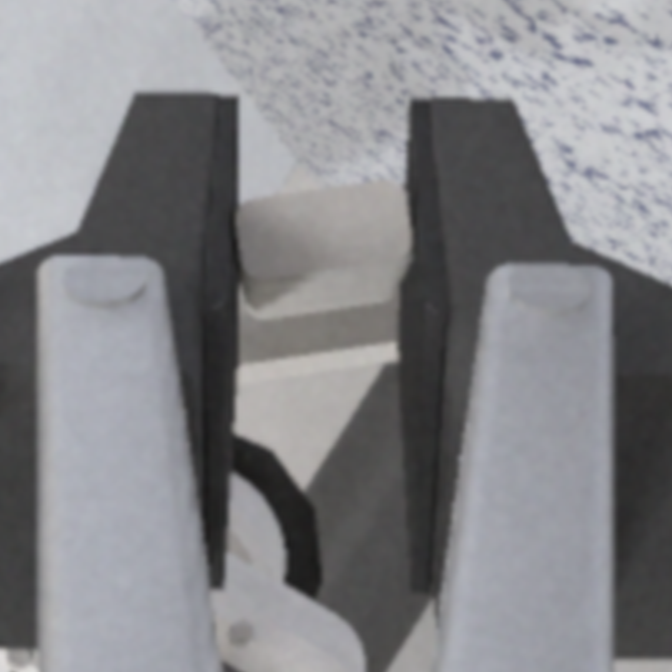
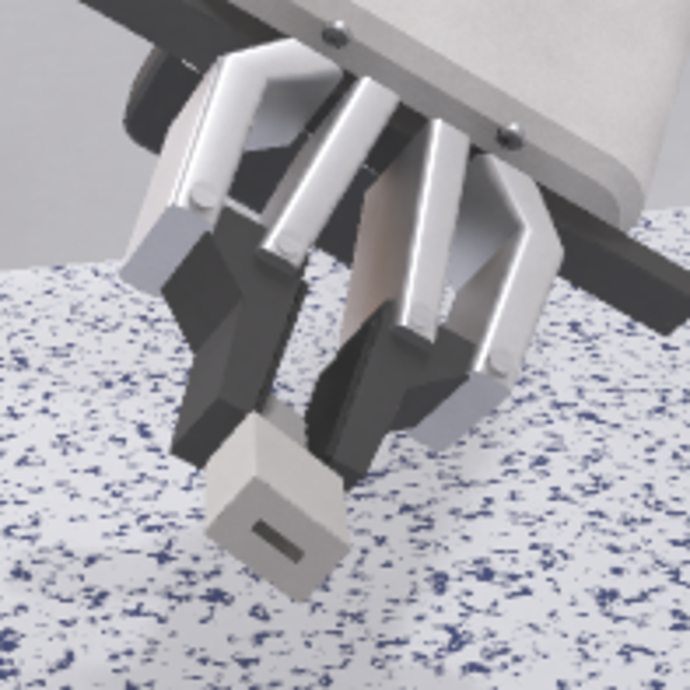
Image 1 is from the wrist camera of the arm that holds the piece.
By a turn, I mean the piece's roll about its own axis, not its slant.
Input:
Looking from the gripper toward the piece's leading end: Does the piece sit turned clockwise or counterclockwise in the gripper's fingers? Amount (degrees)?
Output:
10° counterclockwise

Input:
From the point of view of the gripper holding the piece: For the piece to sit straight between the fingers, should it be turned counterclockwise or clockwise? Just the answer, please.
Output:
clockwise

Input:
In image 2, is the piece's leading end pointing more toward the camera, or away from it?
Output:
toward

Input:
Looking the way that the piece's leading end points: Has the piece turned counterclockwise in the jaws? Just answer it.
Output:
yes
